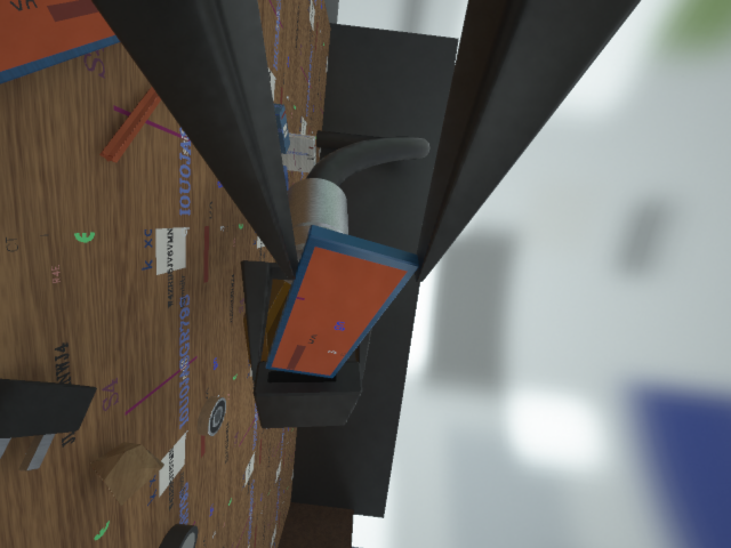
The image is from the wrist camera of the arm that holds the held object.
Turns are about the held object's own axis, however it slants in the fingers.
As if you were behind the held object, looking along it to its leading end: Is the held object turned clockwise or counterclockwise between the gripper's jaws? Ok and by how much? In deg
0°
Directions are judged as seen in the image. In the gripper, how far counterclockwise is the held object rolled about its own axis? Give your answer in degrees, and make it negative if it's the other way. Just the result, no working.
0
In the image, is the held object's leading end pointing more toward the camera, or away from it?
away
